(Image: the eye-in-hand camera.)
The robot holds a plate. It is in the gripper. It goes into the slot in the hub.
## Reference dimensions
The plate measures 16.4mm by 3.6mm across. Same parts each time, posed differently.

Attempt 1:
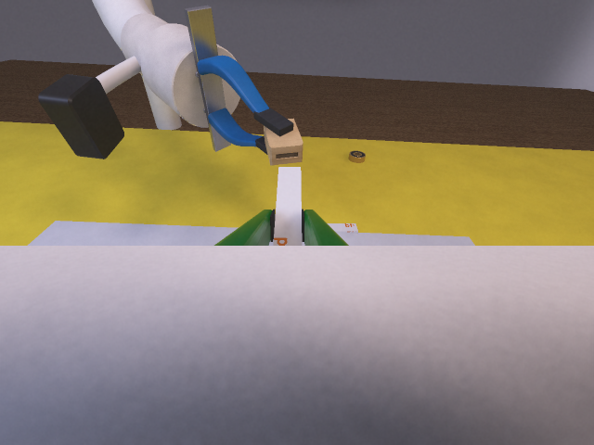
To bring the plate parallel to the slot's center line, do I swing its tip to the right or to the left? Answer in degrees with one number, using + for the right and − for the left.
-12

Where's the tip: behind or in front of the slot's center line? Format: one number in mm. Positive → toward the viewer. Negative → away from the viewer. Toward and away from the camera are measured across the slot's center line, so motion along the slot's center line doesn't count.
-4

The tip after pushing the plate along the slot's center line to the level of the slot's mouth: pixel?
(287,160)

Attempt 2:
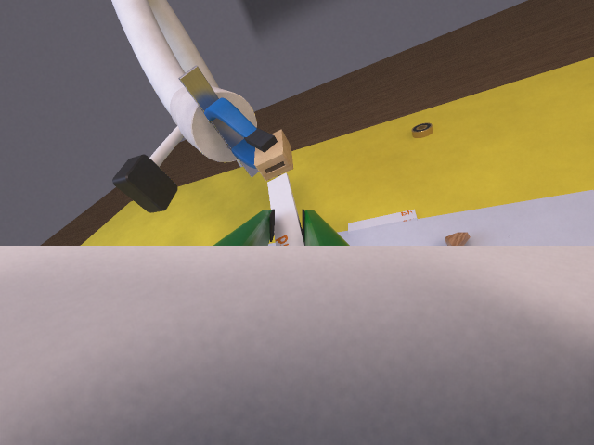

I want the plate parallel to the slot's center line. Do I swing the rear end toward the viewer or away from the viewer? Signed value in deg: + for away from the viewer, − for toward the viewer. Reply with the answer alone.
6

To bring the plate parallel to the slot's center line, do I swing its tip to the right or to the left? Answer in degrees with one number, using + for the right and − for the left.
5

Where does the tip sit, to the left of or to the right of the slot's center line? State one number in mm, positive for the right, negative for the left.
2

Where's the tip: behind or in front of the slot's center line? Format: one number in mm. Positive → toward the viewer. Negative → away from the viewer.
-4

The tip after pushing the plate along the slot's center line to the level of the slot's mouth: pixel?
(277,172)

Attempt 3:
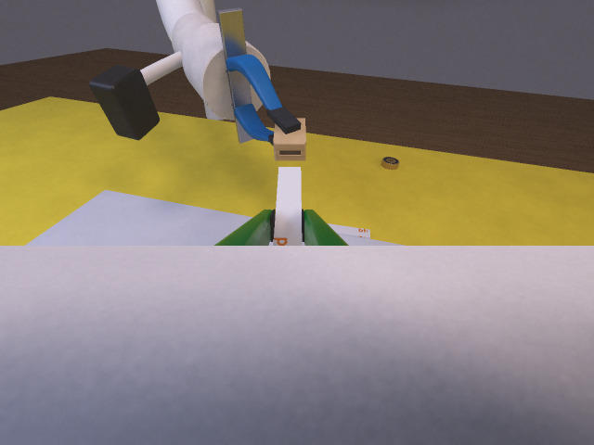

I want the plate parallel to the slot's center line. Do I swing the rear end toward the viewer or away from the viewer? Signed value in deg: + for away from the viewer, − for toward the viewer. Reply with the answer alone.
0

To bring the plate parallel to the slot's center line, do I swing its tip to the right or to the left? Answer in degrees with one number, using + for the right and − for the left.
0

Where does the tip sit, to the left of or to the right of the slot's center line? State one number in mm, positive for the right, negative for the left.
0

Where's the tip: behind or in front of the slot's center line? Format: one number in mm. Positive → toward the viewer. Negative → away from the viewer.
0

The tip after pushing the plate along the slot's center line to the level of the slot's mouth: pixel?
(290,153)

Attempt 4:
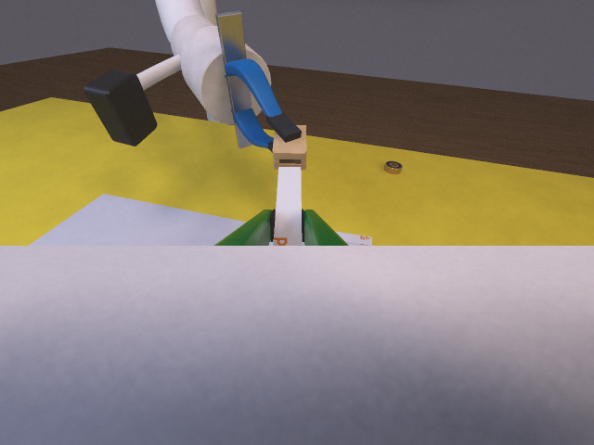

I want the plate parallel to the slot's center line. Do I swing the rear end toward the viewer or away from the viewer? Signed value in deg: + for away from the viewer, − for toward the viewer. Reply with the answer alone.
0

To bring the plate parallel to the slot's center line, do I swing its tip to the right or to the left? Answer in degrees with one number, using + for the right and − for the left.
1

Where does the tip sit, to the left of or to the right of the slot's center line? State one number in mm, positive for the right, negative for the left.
0

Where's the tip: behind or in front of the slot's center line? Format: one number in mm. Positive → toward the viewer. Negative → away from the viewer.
0

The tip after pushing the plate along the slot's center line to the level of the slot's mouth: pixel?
(290,162)

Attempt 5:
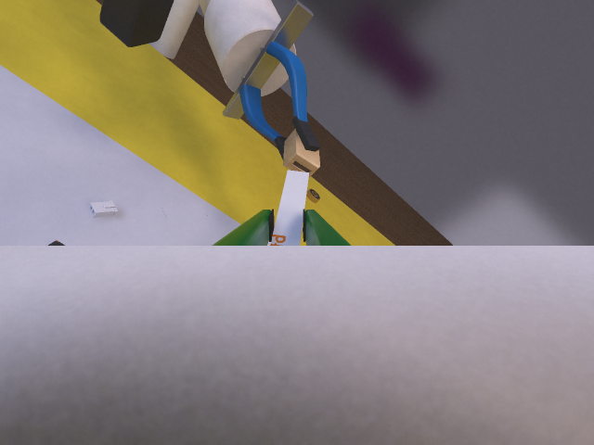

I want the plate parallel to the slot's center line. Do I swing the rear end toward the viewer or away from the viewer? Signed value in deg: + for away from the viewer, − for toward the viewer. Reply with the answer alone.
5

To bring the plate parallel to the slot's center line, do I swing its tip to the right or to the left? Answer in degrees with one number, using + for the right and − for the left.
-6

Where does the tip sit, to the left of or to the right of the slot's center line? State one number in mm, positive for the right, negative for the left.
-3

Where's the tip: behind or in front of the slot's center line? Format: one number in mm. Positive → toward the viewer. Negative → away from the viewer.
10

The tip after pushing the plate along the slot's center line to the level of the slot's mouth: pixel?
(298,157)

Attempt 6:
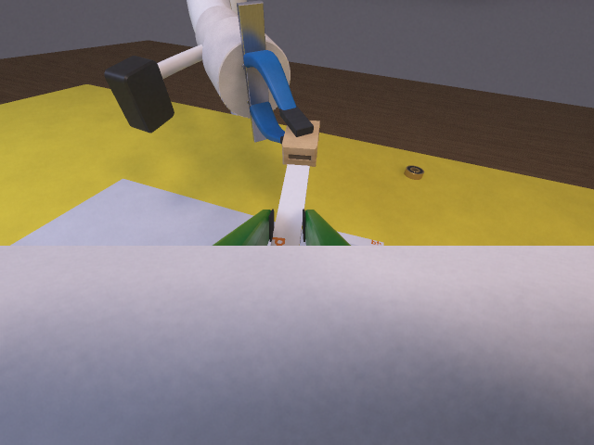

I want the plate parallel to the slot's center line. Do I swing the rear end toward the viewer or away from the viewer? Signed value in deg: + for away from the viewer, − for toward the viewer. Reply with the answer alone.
-2

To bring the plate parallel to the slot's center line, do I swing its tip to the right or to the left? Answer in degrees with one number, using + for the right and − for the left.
0

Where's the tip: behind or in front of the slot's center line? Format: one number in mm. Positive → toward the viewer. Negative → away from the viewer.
-4

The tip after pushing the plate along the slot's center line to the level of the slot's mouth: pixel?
(299,162)

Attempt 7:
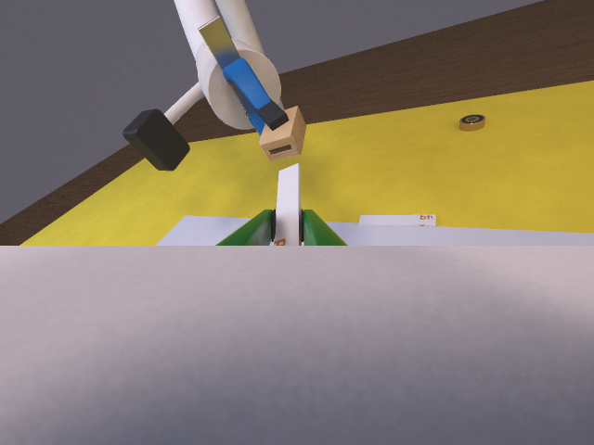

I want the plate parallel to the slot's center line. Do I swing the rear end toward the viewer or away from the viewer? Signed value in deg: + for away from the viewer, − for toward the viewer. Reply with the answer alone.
4

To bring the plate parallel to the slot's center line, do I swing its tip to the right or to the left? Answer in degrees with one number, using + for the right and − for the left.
7

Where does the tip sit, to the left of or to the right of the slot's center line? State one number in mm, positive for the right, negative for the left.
10

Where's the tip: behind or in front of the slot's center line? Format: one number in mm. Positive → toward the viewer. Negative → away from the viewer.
-13

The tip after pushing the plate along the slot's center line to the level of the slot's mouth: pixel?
(289,167)

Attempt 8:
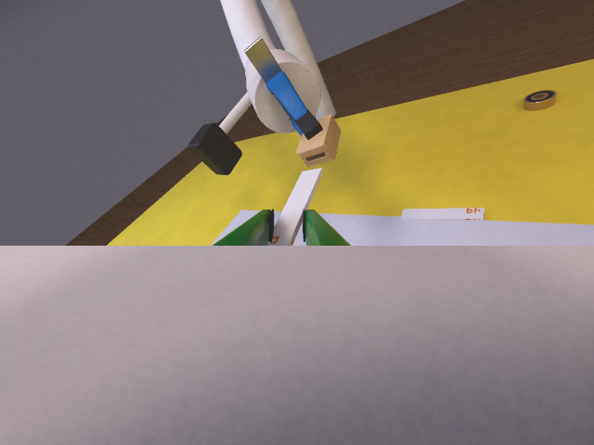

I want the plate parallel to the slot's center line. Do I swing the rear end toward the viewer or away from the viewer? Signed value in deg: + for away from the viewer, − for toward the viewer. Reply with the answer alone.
6

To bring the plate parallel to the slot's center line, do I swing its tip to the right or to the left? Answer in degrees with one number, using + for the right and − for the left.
-6

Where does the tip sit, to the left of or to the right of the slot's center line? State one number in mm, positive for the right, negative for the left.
1

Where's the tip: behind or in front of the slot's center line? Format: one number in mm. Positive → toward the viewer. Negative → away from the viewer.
3

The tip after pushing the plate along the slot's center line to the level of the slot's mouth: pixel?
(317,155)
